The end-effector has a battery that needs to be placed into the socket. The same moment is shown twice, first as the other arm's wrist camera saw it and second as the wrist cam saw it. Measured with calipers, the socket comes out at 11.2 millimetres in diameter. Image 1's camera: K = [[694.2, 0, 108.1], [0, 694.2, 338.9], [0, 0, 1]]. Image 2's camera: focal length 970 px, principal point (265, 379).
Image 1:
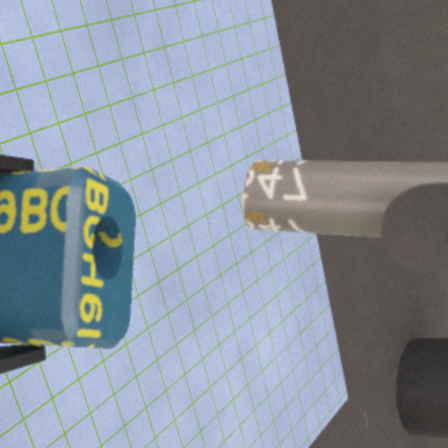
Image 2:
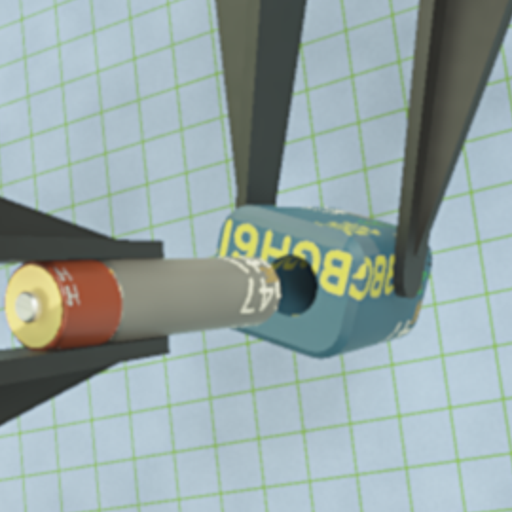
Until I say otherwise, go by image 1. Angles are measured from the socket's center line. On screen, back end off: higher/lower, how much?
Lower, 5.1°
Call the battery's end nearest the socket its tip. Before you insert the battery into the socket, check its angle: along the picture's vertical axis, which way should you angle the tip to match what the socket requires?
Down
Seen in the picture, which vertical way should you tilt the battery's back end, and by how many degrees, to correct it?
Up, 5.1°
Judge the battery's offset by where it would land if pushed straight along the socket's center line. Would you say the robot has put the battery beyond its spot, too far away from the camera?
No
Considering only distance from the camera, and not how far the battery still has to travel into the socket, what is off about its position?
It is too close to the camera
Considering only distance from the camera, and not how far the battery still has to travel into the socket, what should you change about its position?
Move it farther from the camera
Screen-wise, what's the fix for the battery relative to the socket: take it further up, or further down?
Take it further down on the screen.
